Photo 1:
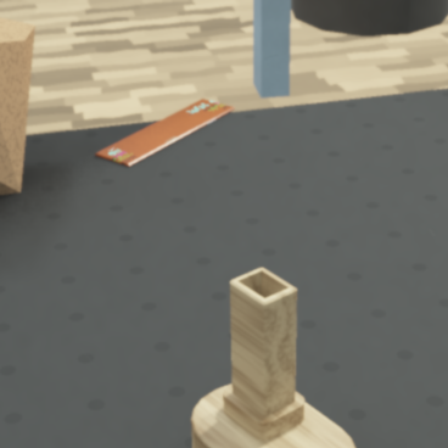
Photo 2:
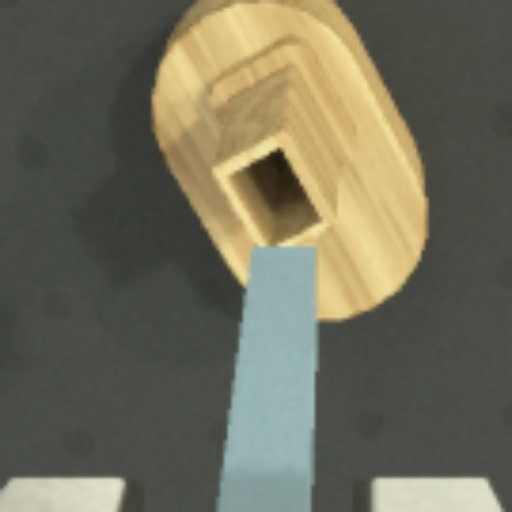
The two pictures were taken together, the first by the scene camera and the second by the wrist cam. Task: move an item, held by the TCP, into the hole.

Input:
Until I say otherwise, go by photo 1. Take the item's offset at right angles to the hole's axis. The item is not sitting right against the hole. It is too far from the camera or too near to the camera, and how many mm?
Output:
Too far from the camera, by 5 mm.
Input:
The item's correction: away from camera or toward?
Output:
Toward the camera.
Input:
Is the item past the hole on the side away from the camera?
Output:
Yes
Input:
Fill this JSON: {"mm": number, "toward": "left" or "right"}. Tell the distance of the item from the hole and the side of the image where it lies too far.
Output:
{"mm": 2, "toward": "right"}
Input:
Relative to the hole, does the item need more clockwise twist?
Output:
No.
